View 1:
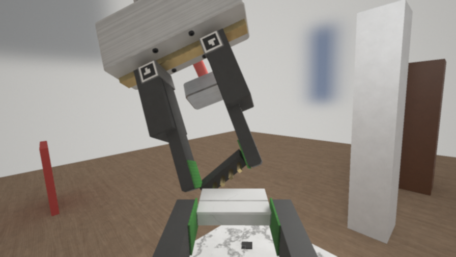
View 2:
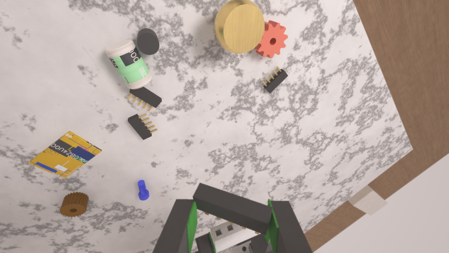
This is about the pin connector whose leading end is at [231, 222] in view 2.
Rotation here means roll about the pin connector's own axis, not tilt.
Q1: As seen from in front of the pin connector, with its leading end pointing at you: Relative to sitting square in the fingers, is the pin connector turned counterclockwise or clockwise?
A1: counterclockwise

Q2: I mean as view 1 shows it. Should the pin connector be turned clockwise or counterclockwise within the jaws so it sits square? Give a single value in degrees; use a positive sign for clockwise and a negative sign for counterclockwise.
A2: 19

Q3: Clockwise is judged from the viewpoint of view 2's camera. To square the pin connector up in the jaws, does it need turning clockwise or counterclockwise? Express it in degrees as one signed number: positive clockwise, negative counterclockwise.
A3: -19
